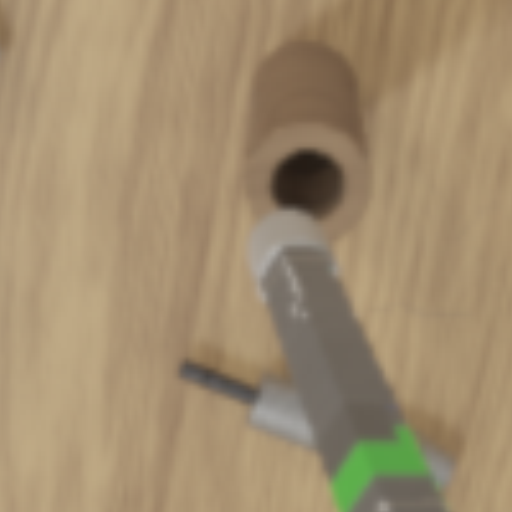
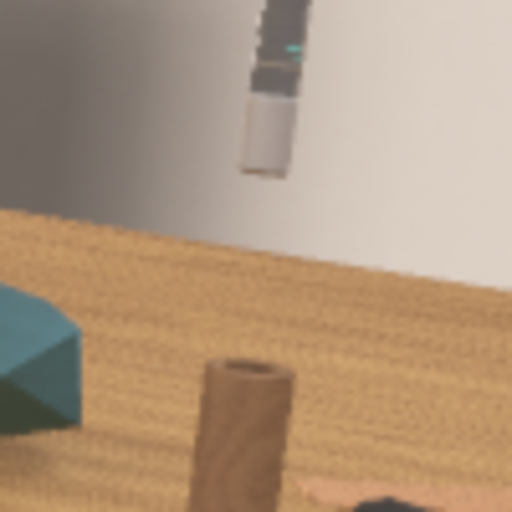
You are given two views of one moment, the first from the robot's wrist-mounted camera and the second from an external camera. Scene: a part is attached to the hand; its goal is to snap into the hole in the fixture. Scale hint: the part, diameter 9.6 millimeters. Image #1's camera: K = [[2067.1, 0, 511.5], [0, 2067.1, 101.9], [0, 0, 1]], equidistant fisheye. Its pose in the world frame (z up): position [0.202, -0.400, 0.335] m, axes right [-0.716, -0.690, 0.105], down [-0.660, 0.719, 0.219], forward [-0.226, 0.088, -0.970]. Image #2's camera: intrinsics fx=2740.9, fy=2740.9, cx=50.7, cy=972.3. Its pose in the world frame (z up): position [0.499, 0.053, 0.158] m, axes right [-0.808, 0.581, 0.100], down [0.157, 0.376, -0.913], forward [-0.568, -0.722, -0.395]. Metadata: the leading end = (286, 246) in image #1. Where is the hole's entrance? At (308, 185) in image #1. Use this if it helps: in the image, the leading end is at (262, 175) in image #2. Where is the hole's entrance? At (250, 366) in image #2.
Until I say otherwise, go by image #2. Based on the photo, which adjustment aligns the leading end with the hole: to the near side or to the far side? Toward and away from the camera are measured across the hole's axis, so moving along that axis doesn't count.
Far side
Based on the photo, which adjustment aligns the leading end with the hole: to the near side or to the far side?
Far side
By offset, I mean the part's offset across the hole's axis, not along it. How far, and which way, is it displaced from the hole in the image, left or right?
2.3 mm left
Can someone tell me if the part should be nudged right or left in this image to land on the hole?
It should be nudged right.
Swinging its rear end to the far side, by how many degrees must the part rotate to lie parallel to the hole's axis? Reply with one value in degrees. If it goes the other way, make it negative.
-6.5
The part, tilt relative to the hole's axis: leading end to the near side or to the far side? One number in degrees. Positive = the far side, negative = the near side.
-6.5
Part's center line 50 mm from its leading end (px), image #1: (344, 389)
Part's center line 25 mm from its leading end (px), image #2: (282, 34)
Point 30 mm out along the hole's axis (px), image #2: (271, 206)
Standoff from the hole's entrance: 35.7 mm
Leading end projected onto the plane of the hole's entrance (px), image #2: (238, 368)
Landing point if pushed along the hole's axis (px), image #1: (286, 172)
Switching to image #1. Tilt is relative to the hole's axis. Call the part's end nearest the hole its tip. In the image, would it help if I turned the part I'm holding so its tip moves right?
Yes
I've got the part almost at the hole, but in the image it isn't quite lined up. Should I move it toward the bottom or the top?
bottom
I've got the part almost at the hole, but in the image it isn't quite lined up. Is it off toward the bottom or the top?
top
